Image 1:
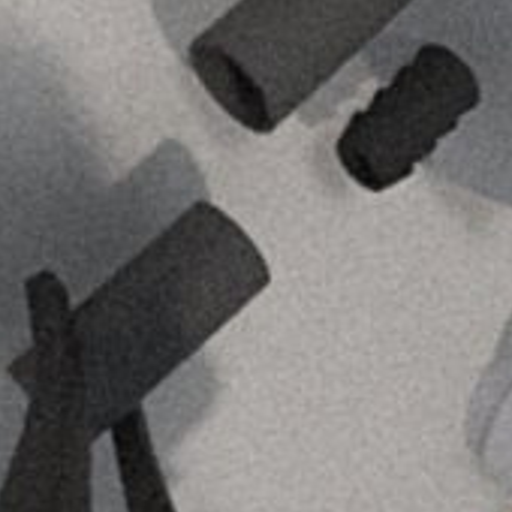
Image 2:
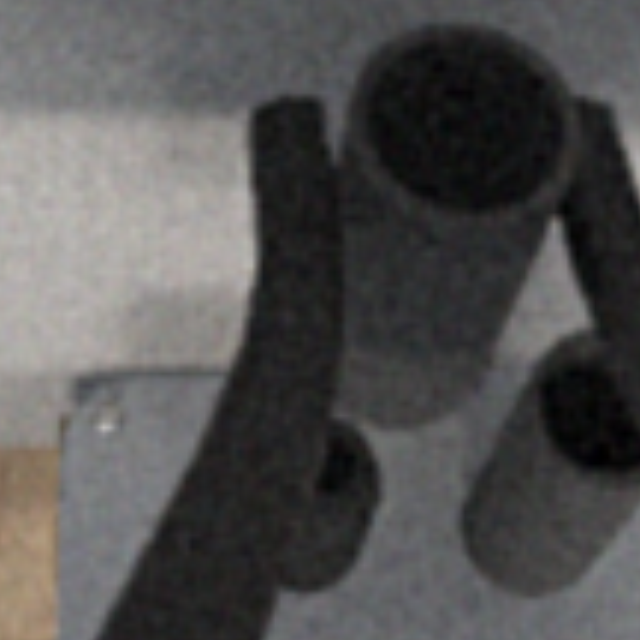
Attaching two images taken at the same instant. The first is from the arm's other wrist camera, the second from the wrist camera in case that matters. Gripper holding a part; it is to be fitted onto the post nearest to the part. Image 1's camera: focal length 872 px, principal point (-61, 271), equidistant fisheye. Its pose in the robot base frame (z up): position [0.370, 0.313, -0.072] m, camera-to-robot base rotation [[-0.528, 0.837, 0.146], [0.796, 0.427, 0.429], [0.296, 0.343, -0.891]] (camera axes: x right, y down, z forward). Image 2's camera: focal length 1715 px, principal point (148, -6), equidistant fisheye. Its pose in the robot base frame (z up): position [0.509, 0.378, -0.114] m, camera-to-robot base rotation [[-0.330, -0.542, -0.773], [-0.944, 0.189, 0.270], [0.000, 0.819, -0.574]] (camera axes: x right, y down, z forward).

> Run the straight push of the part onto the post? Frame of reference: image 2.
No. Shift the part 3.5 mm left and 4.1 mm toward the camera. Then guide it straight on.
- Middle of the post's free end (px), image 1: (359, 166)
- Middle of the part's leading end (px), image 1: (232, 242)
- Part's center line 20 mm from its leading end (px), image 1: (141, 324)
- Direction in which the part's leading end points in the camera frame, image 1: [0.76, -0.65, 0.01]
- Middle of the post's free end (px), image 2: (322, 464)
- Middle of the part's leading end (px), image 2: (395, 343)
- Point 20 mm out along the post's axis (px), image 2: (341, 395)
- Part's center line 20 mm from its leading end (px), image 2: (425, 249)
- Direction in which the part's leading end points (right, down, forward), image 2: [0.00, 0.57, 0.82]
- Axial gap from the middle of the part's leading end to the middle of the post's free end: 26.1 mm
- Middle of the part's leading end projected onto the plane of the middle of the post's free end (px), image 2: (364, 439)
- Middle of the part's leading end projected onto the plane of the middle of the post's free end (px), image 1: (339, 141)
